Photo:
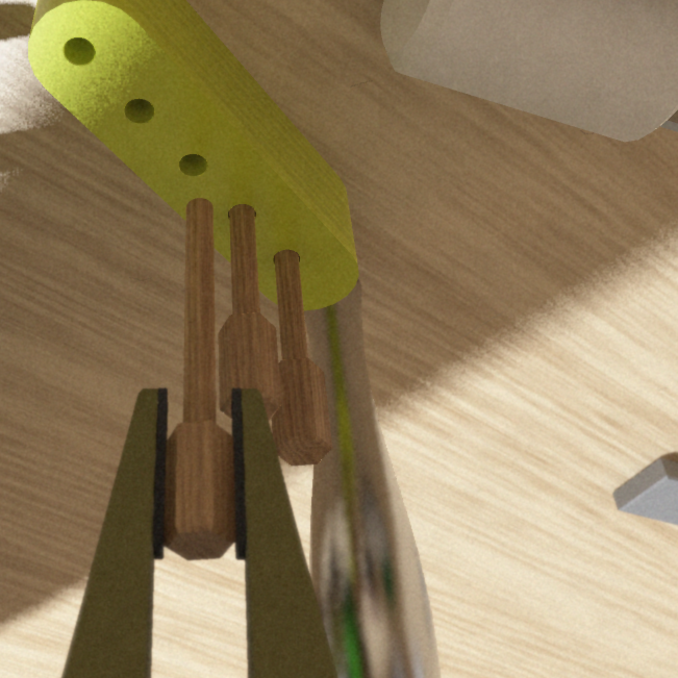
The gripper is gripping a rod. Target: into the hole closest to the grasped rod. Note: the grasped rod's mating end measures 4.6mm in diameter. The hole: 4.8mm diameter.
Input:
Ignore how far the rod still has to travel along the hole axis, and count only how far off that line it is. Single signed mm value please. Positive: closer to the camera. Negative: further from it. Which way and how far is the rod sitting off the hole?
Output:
-2
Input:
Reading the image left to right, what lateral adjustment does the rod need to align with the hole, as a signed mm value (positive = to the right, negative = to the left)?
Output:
-1 mm
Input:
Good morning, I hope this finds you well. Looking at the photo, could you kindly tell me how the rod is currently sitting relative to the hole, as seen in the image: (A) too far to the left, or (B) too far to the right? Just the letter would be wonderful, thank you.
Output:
B
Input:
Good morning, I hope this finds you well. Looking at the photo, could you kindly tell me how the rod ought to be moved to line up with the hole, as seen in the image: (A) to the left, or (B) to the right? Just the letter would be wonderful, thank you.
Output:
A
